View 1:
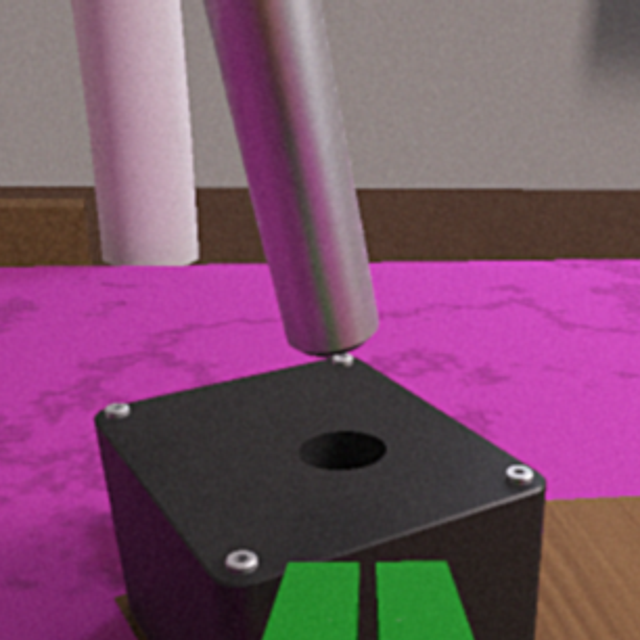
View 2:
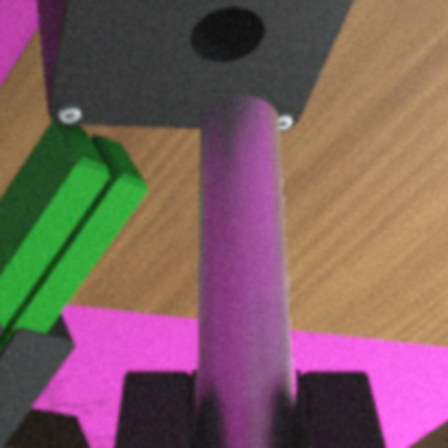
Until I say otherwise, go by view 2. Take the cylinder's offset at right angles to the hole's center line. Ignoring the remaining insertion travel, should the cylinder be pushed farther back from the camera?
No.
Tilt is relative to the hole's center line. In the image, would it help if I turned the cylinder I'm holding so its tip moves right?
No
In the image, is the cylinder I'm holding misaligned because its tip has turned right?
Yes
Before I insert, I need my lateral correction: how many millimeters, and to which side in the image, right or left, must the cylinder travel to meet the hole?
1.9 mm, right
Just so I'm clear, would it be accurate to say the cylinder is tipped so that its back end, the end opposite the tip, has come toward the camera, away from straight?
Yes
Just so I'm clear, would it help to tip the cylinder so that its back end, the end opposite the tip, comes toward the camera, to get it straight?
No
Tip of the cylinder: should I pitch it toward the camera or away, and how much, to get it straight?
Toward, 4°
